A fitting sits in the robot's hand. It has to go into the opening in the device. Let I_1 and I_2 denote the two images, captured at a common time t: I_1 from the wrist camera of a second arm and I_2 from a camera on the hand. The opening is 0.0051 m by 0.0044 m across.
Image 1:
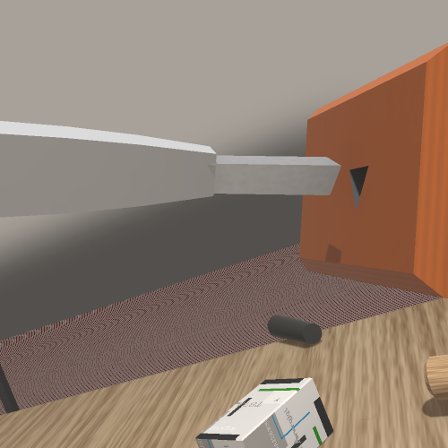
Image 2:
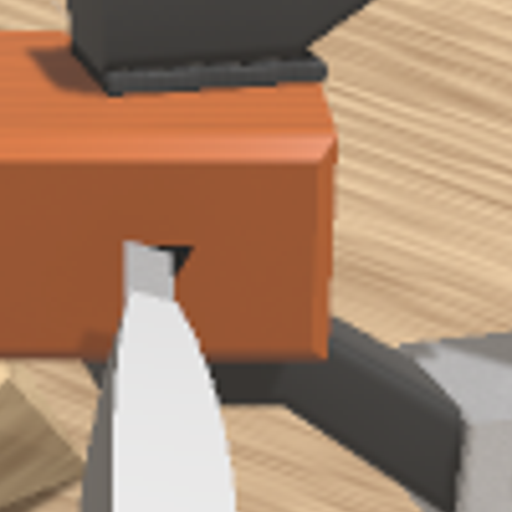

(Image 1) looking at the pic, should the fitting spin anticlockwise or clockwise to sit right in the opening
anticlockwise
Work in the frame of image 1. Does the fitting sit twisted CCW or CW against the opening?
It sits twisted 17° CW.
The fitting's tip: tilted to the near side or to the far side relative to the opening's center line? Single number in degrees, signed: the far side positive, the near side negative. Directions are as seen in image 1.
+1
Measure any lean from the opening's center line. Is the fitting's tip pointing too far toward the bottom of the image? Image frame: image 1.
No
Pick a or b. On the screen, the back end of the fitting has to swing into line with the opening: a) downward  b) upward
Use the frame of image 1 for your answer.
b
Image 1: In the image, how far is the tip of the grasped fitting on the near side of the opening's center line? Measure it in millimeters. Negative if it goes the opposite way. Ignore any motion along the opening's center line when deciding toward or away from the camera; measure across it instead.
-2.1
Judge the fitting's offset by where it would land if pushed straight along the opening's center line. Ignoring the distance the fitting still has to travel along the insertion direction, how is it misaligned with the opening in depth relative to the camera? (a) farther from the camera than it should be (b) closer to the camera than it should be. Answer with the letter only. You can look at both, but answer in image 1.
a
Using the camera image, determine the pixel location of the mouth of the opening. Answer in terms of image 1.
[357, 182]
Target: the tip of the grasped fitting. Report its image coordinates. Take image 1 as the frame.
[333, 172]
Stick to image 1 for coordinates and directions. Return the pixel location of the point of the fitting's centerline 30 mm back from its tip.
[48, 168]
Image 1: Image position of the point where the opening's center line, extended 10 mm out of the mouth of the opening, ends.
[259, 176]
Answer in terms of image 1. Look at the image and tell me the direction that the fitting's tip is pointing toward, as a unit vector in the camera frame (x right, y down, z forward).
[1.00, 0.02, -0.03]
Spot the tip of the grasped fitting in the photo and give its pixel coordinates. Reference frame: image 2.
[143, 258]
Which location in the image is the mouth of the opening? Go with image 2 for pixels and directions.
[166, 262]
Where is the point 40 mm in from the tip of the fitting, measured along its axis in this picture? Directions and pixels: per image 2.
[151, 487]
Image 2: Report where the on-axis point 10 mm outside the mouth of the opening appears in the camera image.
[168, 304]
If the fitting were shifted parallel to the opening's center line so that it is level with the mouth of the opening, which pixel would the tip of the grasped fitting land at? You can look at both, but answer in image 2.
[143, 251]
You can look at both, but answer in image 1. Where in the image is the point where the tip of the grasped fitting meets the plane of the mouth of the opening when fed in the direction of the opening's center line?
[350, 173]
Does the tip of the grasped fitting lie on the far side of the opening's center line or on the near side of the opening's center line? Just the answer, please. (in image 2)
Near side
